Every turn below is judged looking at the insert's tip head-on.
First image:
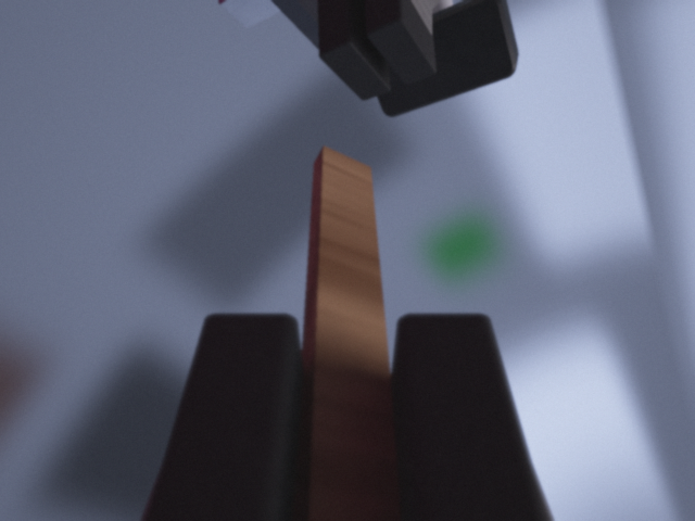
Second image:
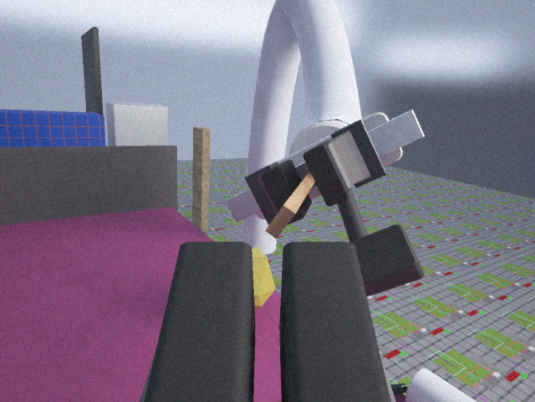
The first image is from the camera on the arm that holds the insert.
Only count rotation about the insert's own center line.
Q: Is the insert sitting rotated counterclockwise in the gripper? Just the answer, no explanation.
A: yes
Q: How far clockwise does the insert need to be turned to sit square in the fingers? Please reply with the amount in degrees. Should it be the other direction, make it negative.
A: +28
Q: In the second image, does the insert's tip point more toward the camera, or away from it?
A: toward
